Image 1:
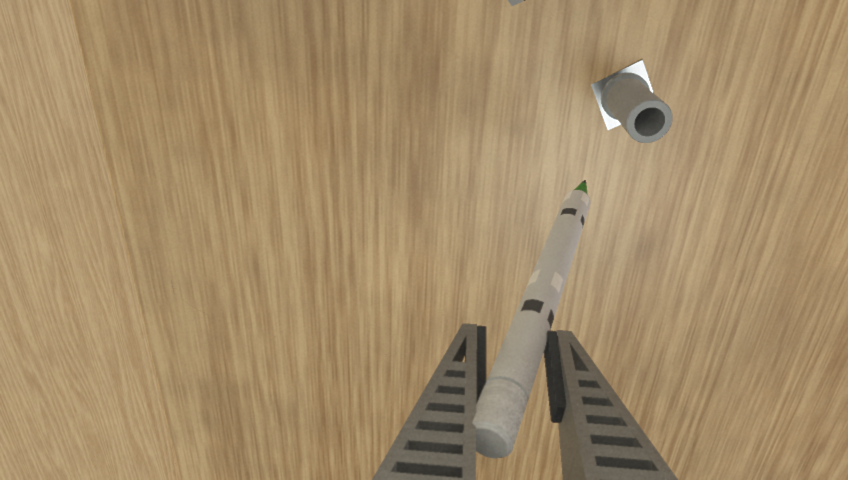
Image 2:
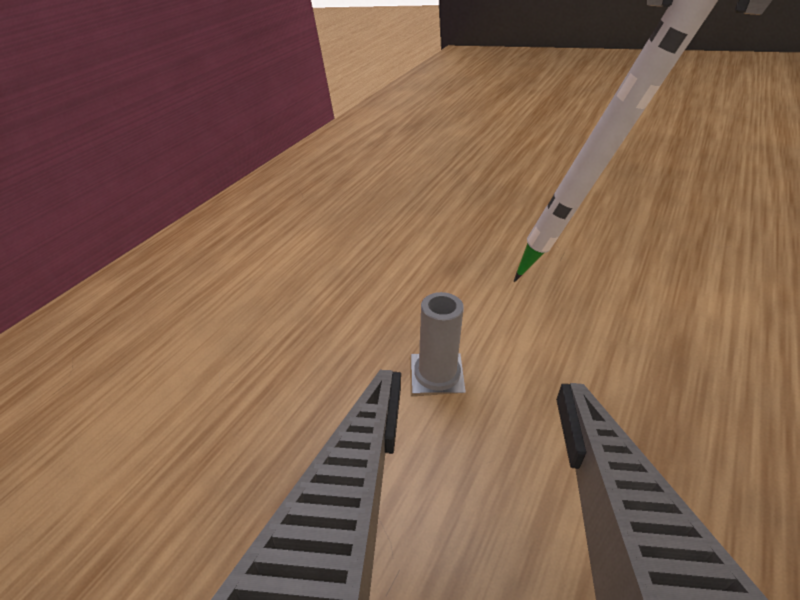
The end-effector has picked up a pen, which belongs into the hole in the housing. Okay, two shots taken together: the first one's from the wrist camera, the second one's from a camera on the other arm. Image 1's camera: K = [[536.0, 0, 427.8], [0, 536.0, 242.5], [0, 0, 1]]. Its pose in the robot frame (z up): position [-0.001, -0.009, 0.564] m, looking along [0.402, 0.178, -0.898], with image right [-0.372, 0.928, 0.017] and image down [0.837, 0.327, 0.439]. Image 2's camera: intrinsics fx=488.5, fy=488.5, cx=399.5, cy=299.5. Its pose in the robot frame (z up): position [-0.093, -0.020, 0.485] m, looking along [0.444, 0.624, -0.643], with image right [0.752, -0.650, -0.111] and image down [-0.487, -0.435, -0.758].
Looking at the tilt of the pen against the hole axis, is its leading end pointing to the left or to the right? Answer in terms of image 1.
right
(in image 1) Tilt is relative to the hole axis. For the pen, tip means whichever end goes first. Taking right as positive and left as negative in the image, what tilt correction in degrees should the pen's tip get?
-17°
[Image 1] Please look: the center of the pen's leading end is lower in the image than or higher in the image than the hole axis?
lower
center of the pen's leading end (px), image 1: (584, 180)
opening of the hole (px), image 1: (649, 122)
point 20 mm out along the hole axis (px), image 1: (664, 137)
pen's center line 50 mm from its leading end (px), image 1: (565, 232)
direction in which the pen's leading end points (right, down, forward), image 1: [0.37, -0.46, 0.81]
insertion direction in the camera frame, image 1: [0.08, -0.48, 0.87]
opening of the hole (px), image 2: (442, 305)
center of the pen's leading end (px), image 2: (514, 281)
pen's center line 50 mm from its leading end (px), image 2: (573, 188)
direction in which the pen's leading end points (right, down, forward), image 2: [-0.26, 0.65, 0.72]
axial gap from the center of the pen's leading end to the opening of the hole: 3.7 mm
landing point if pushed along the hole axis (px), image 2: (513, 288)
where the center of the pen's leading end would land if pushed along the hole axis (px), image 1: (583, 177)
